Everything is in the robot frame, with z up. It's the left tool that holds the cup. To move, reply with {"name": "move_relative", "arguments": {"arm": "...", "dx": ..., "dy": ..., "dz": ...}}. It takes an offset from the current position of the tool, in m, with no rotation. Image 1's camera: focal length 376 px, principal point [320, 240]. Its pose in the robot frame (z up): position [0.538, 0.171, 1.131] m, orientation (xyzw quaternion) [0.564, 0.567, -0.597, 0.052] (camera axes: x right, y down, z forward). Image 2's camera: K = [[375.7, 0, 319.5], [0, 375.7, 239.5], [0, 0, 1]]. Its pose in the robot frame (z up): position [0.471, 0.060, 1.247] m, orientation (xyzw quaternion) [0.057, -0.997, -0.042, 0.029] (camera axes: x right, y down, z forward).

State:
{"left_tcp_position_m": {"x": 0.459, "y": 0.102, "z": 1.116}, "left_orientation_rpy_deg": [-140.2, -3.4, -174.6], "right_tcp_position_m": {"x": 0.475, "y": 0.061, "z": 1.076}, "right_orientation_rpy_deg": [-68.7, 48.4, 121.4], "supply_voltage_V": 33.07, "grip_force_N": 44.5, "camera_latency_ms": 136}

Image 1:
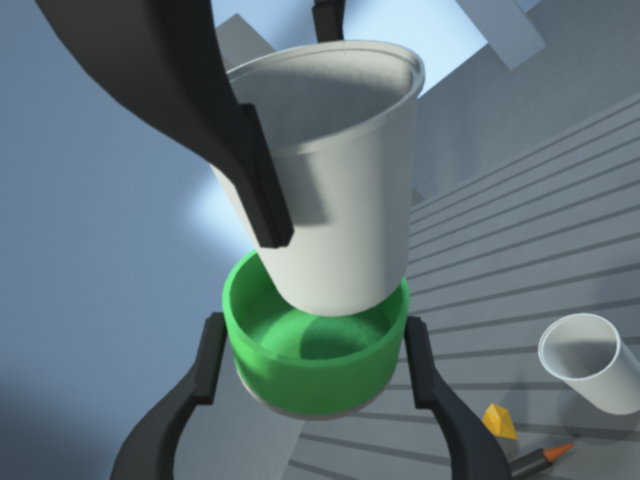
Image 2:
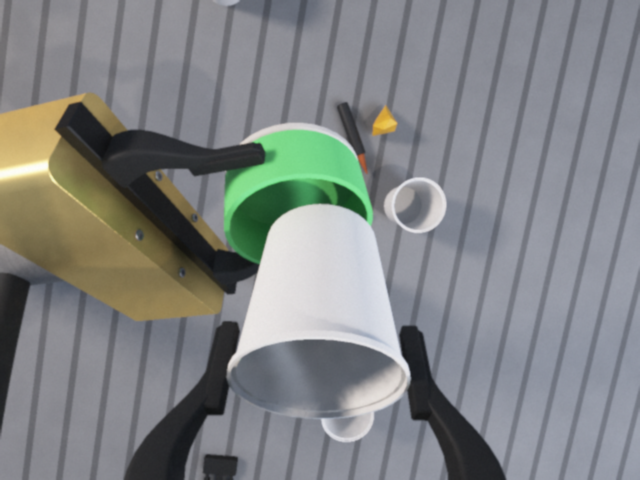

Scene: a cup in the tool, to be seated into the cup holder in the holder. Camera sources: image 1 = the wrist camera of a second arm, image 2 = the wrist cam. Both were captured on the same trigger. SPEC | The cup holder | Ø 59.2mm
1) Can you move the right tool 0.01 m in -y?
{"name": "move_relative", "arguments": {"arm": "right", "dx": 0.000, "dy": -0.010, "dz": 0.000}}

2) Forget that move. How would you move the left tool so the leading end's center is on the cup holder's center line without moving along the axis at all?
{"name": "move_relative", "arguments": {"arm": "left", "dx": 0.009, "dy": -0.002, "dz": 0.005}}
